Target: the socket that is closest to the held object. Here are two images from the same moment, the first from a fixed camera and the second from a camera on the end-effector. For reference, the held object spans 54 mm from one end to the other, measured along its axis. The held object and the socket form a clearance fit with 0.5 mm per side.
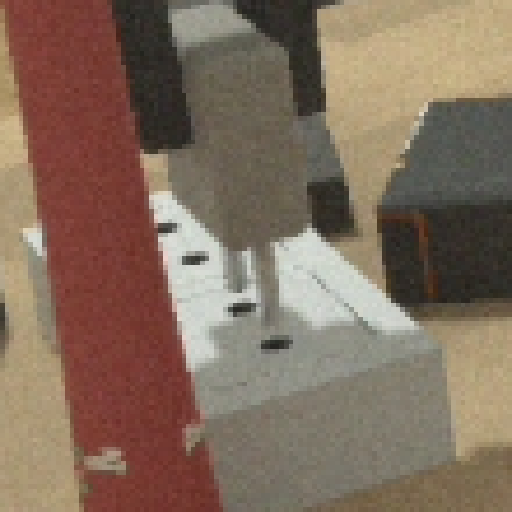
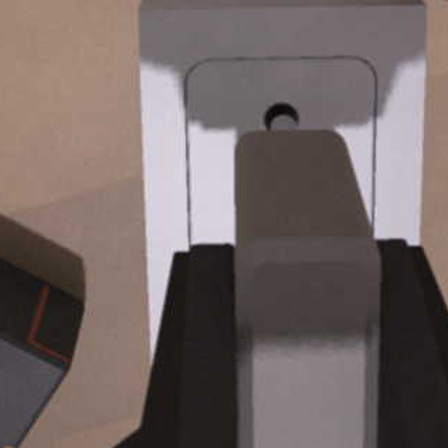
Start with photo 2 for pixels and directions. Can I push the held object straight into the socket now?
Yes. It's lined up and straight, so guide it straight in.
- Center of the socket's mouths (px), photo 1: (258, 325)
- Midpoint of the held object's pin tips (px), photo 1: (255, 307)
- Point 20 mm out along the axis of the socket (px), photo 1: (242, 226)
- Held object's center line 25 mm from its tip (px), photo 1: (235, 181)
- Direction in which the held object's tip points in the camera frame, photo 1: [0.09, 0.93, 0.36]
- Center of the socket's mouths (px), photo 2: (281, 170)
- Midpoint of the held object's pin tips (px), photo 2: (283, 178)
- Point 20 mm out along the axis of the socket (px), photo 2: (289, 225)
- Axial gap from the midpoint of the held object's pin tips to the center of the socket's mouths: 4.0 mm
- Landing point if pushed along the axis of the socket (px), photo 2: (282, 168)
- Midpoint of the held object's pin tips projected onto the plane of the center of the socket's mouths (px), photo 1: (258, 326)
